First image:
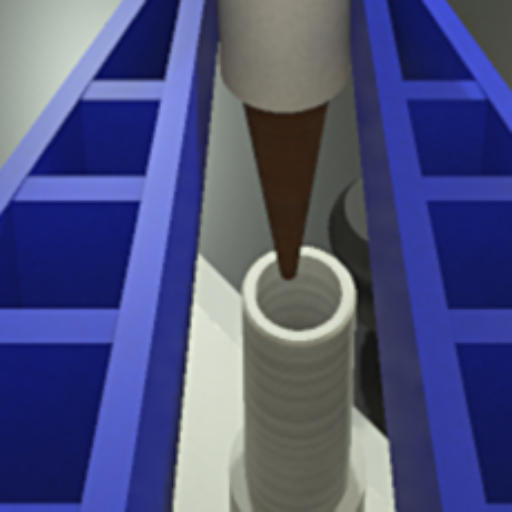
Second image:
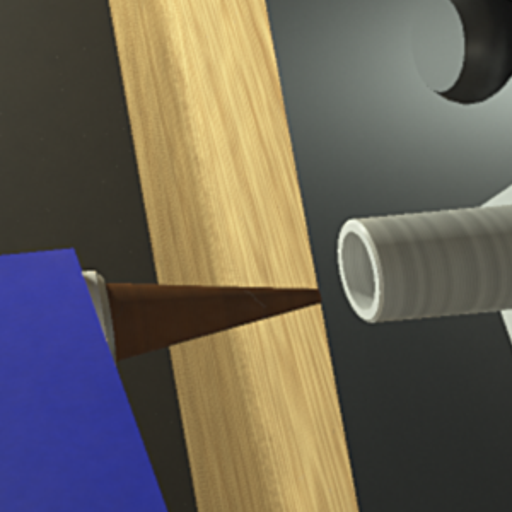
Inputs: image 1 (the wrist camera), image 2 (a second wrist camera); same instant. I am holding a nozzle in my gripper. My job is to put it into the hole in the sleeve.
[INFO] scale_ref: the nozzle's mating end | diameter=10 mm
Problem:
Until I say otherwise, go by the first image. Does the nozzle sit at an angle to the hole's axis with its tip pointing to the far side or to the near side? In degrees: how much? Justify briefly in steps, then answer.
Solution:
If it were straight, the nozzle would be seen about 43° from end-on
It's seen about 40° from end-on
Its rear end leans 43 - 40 = 3° to the near side, so its tip points to the far side
So: Far side, 3°
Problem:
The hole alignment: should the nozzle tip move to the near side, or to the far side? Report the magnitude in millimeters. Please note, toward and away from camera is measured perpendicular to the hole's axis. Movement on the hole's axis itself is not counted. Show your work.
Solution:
The first image: tip at (288, 272), hole at (298, 291)
The second image: tip at (318, 296), hole at (357, 270)
Let g be the gap along the axis, d the offset away from the first image's camera, and s the offset to the right in the first image
s ≈ -1.2 mm
In the first image it looks 1.8 mm out along the axis: 0.67 g + 0.75 d + 0.01 s = 1.8
In the second image it looks 5.2 mm out along the axis: 0.94 g + 0.3 d - 0.19 s = 5.2
Solving: g = 6.3 mm, d = -3.2 mm
So: Far side, 3.2 mm
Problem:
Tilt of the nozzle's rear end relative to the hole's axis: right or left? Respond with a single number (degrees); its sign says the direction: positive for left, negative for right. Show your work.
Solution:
Tip at (288, 272)
30 mm back along its center line: (284, 51)
If it were straight, that would be at (288, 44)
The difference has a component of 3.7 px left
At about 9.75 px/mm, that's 3.7 / 9.75 = 0.4 mm
Its rear end leans asin(0.4 / 30) = 1° that way, so its tip points right
So: 1
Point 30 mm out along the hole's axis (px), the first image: (299, 75)
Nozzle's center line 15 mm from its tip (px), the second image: (203, 310)
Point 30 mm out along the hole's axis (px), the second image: (131, 291)
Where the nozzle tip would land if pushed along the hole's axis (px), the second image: (368, 291)
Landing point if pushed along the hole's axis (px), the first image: (288, 316)
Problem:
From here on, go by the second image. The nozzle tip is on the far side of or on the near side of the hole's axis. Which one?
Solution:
Near side
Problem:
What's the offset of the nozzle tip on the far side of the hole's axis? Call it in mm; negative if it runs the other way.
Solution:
-2.2
